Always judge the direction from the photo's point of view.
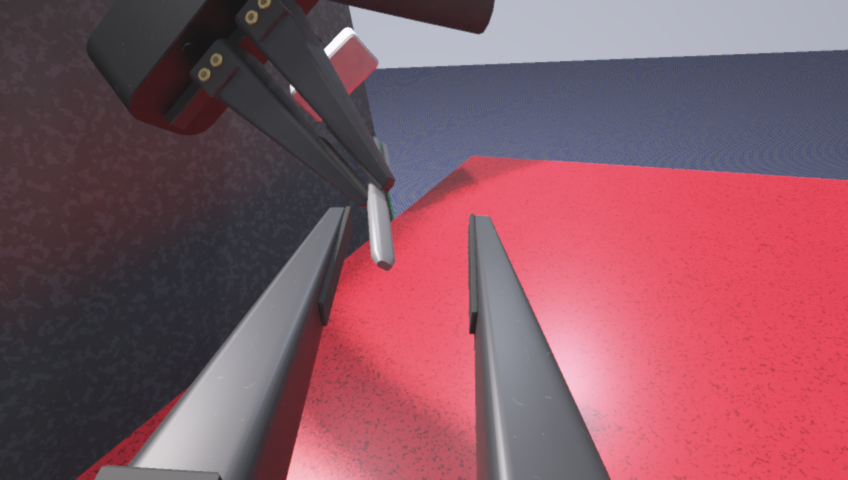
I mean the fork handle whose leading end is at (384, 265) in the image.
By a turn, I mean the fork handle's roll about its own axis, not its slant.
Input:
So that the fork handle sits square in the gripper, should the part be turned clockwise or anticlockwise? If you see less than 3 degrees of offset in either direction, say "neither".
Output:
Clockwise
